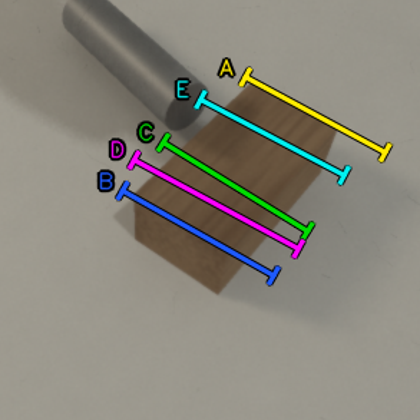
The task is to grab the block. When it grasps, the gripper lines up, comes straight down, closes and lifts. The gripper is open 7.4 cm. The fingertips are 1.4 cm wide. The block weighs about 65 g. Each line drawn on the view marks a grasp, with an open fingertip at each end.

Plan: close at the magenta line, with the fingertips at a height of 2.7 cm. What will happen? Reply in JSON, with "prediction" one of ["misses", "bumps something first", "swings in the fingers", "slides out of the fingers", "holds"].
{"prediction": "holds"}
